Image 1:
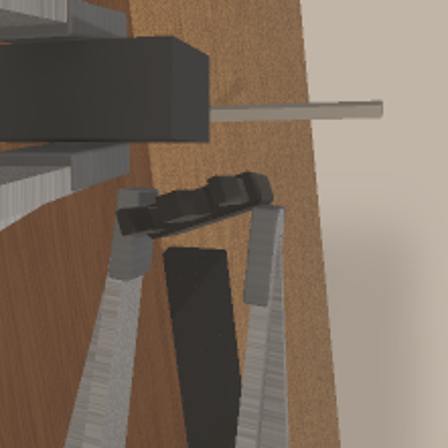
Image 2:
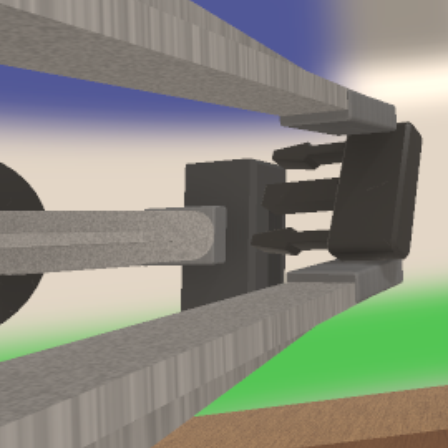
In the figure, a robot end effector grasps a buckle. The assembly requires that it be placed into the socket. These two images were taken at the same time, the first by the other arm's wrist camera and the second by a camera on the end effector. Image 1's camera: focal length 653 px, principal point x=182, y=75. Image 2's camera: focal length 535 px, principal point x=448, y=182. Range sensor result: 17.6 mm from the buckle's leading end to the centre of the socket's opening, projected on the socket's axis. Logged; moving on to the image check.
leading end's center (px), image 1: x=169, y=206
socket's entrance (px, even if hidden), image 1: x=105, y=93
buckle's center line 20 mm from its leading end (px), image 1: x=193, y=205
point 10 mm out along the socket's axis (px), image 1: x=122, y=97
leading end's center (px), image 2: x=270, y=200
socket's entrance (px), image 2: x=275, y=238
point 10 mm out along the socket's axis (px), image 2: x=300, y=237
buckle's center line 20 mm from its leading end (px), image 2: x=329, y=194
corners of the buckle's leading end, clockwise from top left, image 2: x=273, y=149, x=287, y=160, x=266, y=252, x=250, y=244
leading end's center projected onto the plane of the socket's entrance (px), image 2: x=219, y=203
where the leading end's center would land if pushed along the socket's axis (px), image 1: x=144, y=211
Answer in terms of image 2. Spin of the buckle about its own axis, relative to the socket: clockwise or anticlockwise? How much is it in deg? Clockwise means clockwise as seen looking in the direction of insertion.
19° clockwise
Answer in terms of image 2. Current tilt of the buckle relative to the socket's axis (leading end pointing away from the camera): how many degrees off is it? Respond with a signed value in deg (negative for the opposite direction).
3
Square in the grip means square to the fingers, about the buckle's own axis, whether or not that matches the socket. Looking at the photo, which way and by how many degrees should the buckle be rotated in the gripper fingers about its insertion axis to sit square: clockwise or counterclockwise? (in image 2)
counterclockwise, 25°
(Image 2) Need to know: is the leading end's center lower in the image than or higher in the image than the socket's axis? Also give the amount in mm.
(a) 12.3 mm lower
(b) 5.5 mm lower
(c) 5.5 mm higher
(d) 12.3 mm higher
d
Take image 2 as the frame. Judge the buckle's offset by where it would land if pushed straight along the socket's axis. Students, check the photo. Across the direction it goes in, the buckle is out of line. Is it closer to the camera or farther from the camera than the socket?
Closer
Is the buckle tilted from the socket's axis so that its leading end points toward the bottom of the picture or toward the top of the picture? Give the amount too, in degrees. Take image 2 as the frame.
1° down
